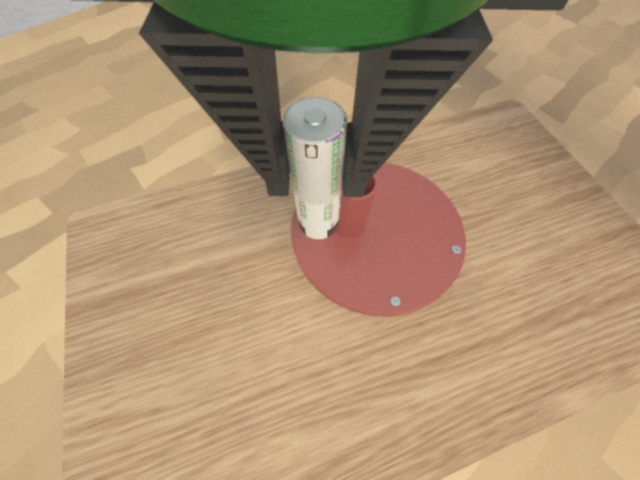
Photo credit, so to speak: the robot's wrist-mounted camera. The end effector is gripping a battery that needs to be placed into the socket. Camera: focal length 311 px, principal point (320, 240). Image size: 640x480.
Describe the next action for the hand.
Tilt the battery's tail end 3 deg away from the camera, pivoting on its tip. Shift the battery 19 mm right and 39 mm away from the camera. Then slide it straight in.

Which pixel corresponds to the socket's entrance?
(356, 181)

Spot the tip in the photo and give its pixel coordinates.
(318, 221)

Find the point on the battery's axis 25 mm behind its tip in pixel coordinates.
(317, 195)

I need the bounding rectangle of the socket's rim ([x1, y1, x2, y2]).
[338, 167, 375, 196]

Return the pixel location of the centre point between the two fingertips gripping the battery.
(316, 179)

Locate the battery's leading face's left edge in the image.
(299, 219)

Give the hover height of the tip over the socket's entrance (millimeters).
12

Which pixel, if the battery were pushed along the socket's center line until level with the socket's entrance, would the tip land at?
(318, 232)

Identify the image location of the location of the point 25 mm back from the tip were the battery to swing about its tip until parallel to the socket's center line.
(319, 193)
